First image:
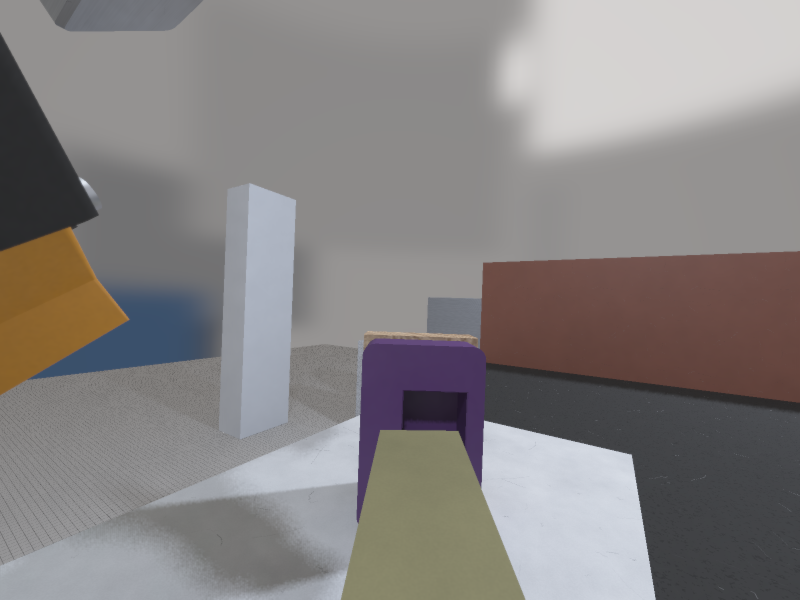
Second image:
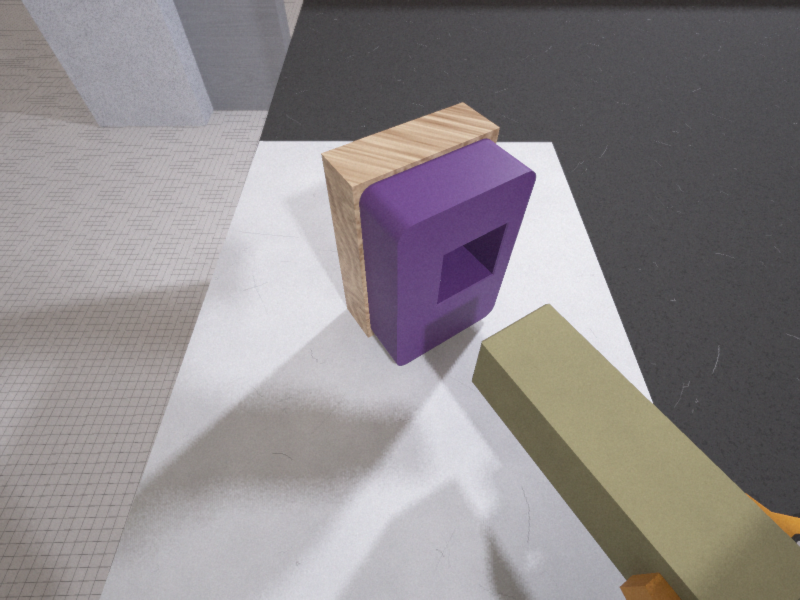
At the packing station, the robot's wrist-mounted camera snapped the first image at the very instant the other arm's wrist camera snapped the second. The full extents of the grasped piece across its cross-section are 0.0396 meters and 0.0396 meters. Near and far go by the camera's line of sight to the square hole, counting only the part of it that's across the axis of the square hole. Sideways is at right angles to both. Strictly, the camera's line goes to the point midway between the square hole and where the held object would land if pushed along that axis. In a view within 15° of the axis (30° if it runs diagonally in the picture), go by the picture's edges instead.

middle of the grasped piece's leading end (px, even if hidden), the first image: [419, 468]
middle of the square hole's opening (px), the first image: [434, 424]
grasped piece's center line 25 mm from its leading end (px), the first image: [420, 496]
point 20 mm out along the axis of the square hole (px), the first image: [438, 436]
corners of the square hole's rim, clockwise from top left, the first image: [403, 391], [467, 393], [464, 456], [401, 454]
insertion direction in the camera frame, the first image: [-0.01, 0.00, 1.00]
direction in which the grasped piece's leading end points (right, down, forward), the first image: [0.03, 0.01, 1.00]
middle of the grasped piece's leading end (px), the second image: [506, 342]
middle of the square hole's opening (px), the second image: [471, 266]
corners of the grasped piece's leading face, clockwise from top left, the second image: [481, 341], [545, 304], [527, 343], [472, 377]
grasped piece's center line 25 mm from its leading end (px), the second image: [542, 382]
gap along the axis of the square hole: 44.4 mm
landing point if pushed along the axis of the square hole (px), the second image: [451, 283]
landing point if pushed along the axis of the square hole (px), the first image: [414, 433]
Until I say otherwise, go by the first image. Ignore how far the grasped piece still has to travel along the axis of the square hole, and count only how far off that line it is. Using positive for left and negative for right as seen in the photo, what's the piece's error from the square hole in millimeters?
+14.1 mm
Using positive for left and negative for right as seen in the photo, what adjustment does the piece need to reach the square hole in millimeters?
-14.1 mm
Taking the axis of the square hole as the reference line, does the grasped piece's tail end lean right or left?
left
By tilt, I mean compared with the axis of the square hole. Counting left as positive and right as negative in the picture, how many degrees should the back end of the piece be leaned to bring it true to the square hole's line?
-2°
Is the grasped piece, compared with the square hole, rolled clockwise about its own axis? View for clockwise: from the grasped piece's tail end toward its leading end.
no
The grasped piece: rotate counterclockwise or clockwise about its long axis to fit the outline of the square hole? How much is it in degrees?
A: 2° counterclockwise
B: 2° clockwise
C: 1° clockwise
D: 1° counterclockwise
B
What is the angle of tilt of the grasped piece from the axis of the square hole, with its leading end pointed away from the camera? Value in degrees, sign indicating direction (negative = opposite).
1
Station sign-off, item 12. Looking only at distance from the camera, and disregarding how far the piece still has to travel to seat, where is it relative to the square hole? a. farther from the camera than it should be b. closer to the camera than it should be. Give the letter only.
a
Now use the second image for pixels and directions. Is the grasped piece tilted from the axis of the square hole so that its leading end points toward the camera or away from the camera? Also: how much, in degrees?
2° away
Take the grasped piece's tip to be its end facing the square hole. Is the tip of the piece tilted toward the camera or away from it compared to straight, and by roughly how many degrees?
Away from the camera, 2°
